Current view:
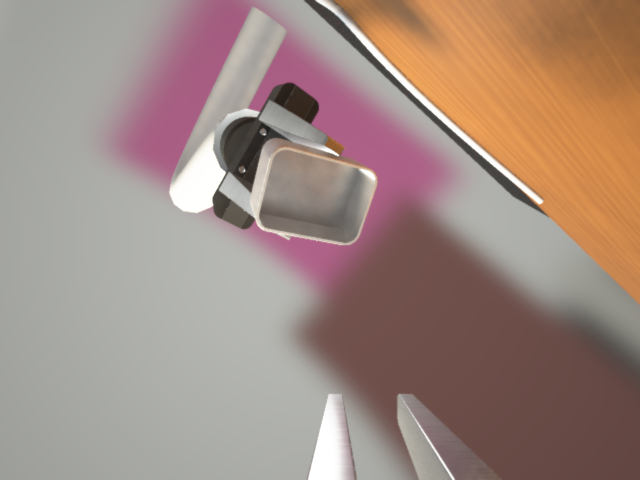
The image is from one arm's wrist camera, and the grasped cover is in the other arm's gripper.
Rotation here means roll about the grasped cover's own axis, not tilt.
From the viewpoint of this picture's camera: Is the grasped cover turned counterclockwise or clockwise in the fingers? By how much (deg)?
counterclockwise, 17.1°

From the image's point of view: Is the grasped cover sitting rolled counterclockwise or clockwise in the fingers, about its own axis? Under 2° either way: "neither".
counterclockwise

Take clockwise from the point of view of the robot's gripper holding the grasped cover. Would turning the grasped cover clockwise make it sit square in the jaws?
no
